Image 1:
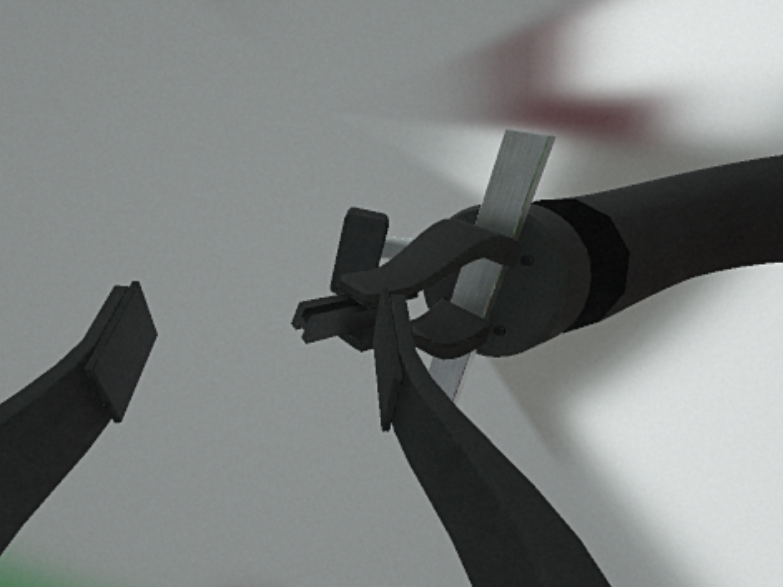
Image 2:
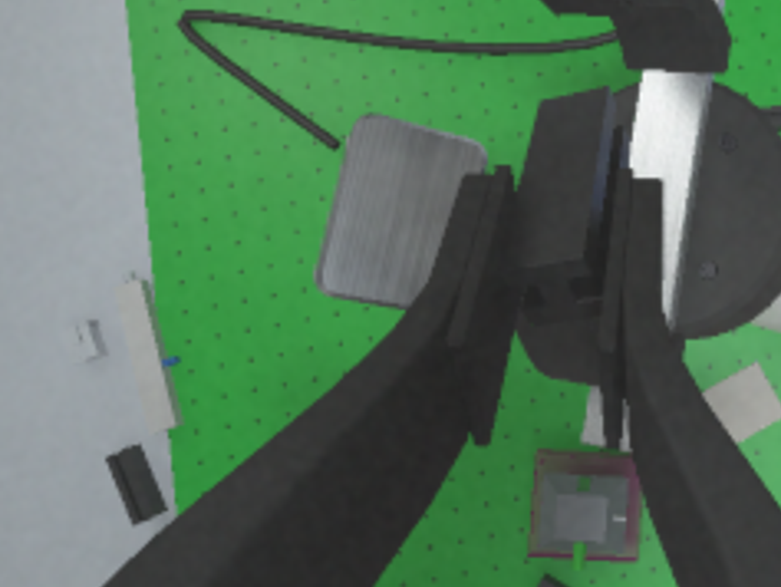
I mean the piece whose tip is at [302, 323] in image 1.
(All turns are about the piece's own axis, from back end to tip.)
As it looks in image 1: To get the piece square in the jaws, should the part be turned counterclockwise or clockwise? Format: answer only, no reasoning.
counterclockwise

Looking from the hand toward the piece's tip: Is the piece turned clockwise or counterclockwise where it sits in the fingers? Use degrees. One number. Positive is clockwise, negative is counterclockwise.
-17

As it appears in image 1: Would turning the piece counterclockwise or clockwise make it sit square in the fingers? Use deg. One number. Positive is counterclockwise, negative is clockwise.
17

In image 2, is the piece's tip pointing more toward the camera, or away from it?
away

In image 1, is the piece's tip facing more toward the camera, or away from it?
toward
